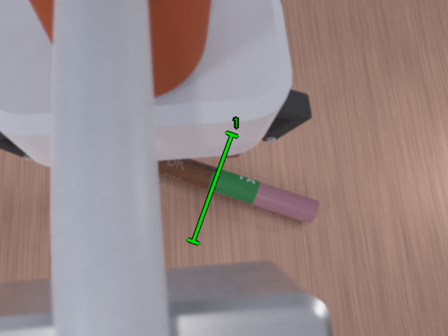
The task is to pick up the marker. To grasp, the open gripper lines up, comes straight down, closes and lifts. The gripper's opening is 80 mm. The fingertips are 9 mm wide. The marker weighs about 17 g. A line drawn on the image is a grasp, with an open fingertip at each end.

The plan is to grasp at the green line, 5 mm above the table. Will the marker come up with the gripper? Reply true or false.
true
